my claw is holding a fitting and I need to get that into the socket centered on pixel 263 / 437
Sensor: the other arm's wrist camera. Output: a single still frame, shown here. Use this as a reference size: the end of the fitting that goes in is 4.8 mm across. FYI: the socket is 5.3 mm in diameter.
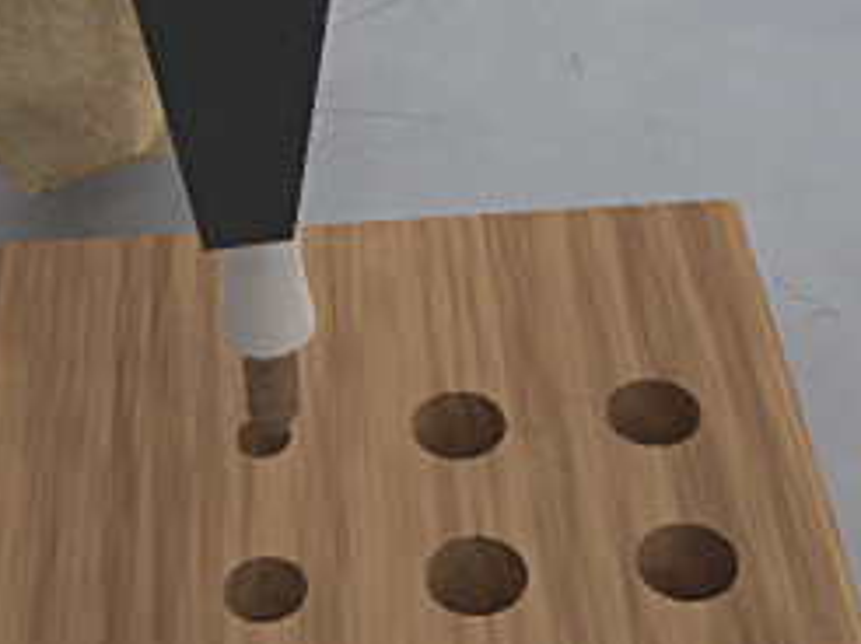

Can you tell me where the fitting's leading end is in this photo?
(275, 424)
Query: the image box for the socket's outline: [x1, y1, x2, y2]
[235, 417, 291, 458]
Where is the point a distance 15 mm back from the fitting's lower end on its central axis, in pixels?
(264, 298)
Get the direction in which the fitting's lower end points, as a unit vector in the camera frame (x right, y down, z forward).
[0.04, 0.84, 0.54]
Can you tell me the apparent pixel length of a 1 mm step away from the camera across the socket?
7.6
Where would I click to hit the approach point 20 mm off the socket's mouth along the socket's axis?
(248, 273)
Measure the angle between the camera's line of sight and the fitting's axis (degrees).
45
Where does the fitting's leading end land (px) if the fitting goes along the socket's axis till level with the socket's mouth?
(281, 491)
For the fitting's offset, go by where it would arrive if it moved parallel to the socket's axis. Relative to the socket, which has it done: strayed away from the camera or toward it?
toward
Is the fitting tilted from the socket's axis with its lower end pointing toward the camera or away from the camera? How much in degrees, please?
1° away
